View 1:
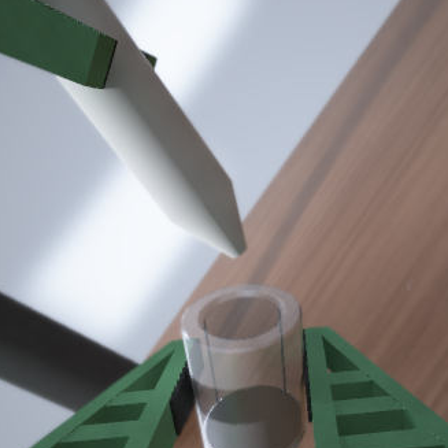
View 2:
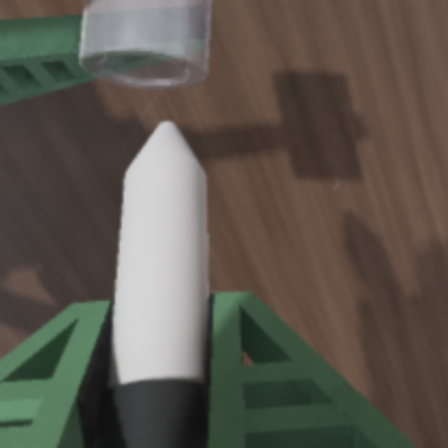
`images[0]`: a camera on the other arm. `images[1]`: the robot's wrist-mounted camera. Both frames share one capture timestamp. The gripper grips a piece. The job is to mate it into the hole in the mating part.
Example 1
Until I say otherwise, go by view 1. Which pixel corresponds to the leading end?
[240, 253]

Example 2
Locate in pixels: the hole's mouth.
[242, 312]

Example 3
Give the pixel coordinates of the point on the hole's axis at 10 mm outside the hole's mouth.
[235, 257]

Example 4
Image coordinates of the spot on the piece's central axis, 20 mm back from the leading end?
[160, 146]

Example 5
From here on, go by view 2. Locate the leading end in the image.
[167, 128]

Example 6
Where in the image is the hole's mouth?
[144, 71]

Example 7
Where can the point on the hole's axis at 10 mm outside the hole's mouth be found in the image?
[139, 134]

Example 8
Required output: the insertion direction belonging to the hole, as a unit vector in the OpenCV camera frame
[0.04, -0.98, 0.17]

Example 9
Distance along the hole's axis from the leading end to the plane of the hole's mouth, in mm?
8.8 mm

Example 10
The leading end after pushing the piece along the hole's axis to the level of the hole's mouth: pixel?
[171, 73]

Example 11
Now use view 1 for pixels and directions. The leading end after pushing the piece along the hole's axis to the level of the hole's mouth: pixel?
[245, 298]

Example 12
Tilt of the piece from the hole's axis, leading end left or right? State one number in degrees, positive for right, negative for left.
29

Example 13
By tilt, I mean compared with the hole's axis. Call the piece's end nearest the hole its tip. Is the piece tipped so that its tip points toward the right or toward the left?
Its tip points toward the right.

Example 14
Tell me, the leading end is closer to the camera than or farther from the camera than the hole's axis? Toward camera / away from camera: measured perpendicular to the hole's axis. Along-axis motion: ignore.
farther

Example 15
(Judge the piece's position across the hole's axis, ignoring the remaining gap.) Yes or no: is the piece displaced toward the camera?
No

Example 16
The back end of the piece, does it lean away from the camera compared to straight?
Yes

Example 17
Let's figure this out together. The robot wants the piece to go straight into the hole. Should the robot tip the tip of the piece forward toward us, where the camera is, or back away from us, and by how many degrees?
Back away from us, 11 degrees.
